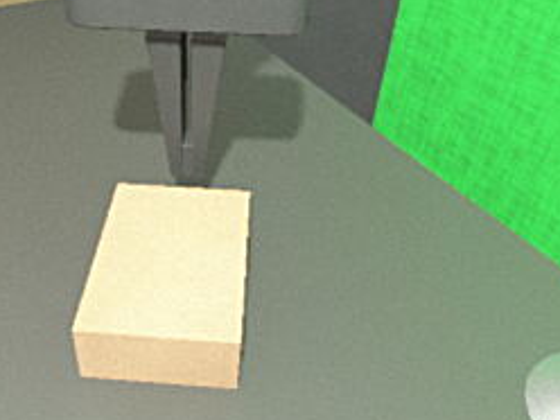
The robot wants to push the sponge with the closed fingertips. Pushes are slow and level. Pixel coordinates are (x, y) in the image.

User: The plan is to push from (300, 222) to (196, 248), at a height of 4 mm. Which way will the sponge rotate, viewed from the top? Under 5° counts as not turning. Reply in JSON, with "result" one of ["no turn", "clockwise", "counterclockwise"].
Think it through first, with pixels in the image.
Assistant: In the image, it goes mostly left.
The center of mass is at (171, 276). Projected to the push's height, it's at (172, 292).
The push's line passes above the center of mass.
Pushing left, above the center of mass, turns it counterclockwise.
Answer: {"result": "counterclockwise"}
